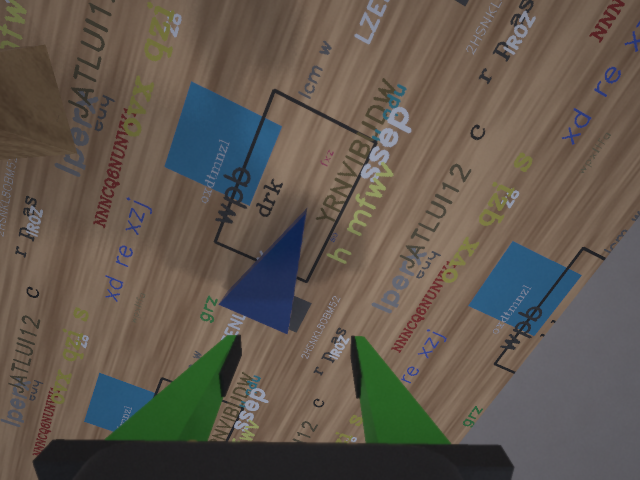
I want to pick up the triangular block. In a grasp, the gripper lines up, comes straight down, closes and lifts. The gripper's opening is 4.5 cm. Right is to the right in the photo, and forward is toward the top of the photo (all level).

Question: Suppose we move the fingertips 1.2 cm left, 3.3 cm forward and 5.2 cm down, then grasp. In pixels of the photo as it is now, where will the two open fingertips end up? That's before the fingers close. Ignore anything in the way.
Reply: (239, 234) and (321, 235)

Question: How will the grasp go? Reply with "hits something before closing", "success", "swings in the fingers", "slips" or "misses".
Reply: success
